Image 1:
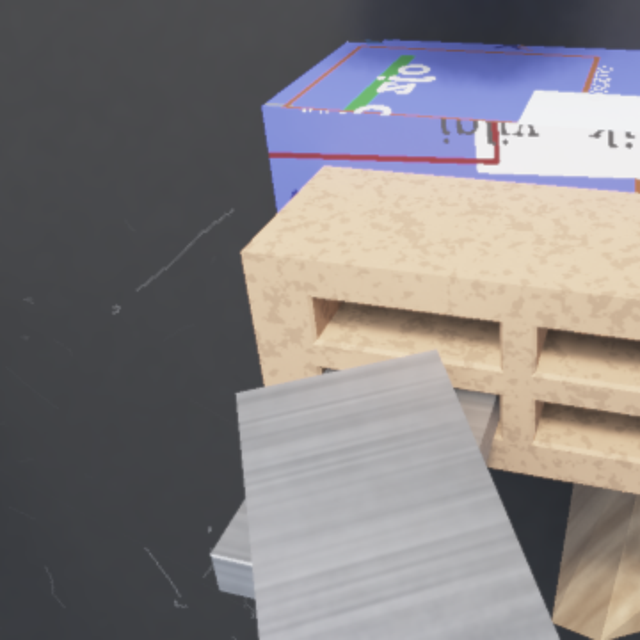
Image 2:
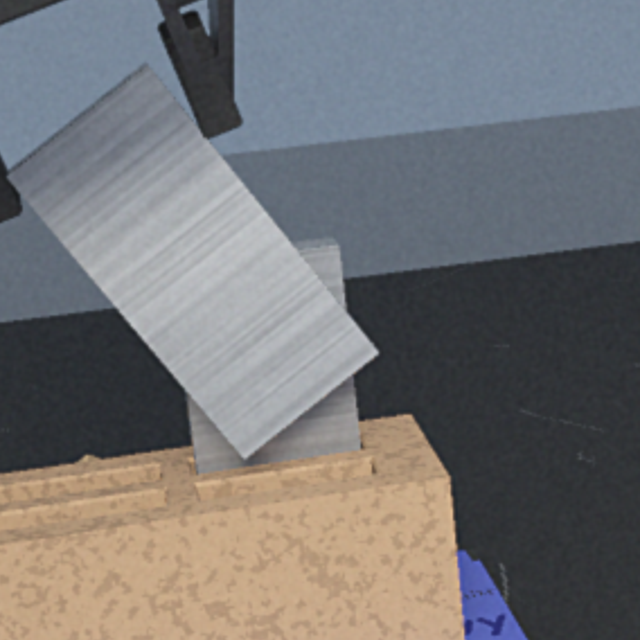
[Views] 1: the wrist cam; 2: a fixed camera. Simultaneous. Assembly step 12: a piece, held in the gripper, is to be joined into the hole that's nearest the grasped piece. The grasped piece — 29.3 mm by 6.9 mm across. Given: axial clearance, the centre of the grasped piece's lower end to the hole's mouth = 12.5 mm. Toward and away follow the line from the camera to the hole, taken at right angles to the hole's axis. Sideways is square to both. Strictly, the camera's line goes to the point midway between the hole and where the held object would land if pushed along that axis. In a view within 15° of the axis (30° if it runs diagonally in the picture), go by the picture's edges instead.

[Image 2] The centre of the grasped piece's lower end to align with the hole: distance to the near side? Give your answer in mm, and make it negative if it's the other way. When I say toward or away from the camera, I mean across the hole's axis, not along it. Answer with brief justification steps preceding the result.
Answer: Image 2: tip at (310, 402), hole at (287, 478)
Image 1: tip at (341, 387), hole at (403, 333)
Let g be the gap along the axis, d the offset away from image 2's camera, and s the offset to the right in image 2
s ≈ 5.4 mm
In image 2 it looks 12.5 mm out along the axis: 0.94 g + 0.33 d = 12.5
In image 1 it looks 11.1 mm out along the axis: 0.65 g + 0.71 d + 0.26 s = 11.1
Solving: g = 12.5 mm, d = 2.2 mm
So: 2.2

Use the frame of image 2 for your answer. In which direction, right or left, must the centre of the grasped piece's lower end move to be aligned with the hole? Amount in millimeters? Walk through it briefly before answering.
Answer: Tip at (310, 402), hole at (287, 478)
Gap along the axis ≈ 12.5 mm
Pushed straight in, it lands at (317, 470)
Its miss has a component of 31.3 px right
Scale that way ≈ 5.77 px/mm
Offset = 31.3 / 5.77 = 5.4 mm
So: 5.4 mm left

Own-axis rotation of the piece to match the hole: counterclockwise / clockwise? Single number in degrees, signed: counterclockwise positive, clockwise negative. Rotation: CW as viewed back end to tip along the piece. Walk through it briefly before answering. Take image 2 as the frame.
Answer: Across its tip, its midline runs from (243, 455) to (376, 349)
Matched to the hole, that would run from (243, 455) to (376, 349)
So it's rolled about 0°
So: 0

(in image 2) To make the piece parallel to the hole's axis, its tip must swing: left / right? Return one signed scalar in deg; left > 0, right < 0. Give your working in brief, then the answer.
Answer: Tip at (310, 402)
50 mm back along its center line: (124, 176)
If it were straight, that would be at (277, 116)
The difference has a component of 159.6 px left
At about 6.07 px/mm, that's 159.6 / 6.07 = 26.3 mm
Its back end leans asin(26.3 / 50) = 32° that way, so its tip points right
So: 32
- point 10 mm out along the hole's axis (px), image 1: (382, 373)
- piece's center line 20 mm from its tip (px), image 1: (368, 494)
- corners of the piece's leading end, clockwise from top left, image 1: (235, 392), (436, 348), (438, 382), (244, 427)
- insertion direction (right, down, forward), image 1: [0.27, -0.46, 0.85]
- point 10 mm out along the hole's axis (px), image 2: (280, 423)
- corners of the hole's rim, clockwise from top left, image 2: (196, 483), (370, 457), (378, 472), (200, 499)
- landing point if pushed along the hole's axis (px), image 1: (370, 337)

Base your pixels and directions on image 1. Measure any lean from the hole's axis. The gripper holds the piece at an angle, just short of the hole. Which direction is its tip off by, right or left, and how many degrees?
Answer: Left, 30 degrees

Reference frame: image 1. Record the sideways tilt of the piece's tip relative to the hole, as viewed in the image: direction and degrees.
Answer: Left, 30°
